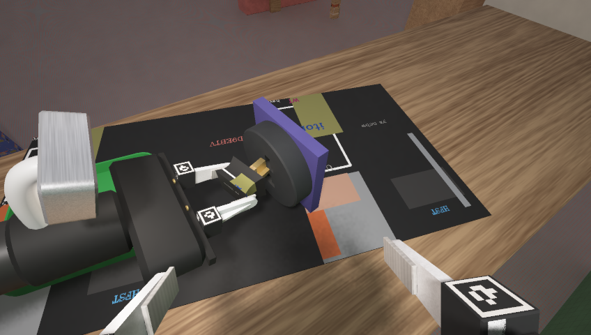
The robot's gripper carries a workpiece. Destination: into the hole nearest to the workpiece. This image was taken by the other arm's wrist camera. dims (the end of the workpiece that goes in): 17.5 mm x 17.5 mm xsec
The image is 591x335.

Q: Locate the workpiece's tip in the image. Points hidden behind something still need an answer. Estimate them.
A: [263, 163]

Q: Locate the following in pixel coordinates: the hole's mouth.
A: [267, 162]

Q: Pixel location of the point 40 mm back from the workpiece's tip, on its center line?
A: [238, 186]

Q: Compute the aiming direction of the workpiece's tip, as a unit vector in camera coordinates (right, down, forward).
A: [0.63, -0.61, 0.48]

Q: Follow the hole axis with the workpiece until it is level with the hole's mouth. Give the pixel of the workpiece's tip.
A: [266, 161]

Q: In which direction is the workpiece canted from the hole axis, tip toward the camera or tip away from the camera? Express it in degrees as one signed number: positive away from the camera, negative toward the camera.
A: 5.4

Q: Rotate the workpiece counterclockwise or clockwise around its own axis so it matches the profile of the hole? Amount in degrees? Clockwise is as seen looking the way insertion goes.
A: Unclear from this view: somewhere between 6.0° clockwise and 25.0° counterclockwise. A closer look or another angle would help.

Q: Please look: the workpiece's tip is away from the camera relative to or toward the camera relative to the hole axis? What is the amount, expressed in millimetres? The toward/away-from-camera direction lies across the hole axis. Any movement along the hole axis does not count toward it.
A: Unclear from this view: somewhere between 3.0 mm toward and 12.0 mm away. I'd look again from closer, or from another side.

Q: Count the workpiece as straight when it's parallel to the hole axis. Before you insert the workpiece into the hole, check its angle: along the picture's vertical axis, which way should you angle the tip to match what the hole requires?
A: Down
